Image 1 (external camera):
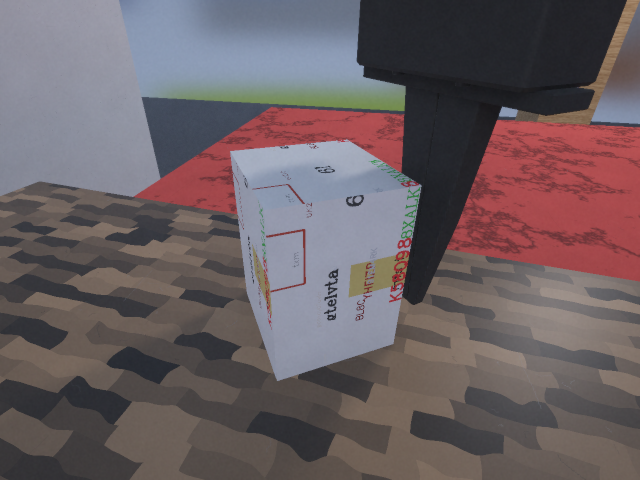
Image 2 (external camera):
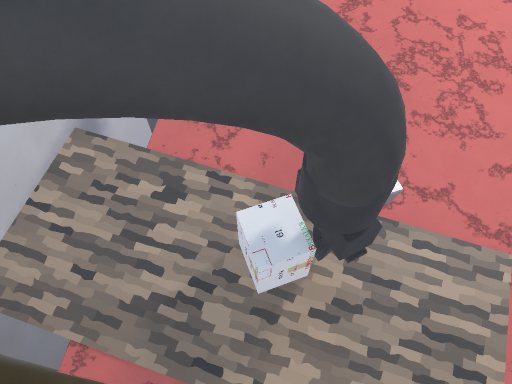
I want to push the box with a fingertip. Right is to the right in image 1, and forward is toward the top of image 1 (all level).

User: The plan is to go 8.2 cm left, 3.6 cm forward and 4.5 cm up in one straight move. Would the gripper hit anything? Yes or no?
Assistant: Yes
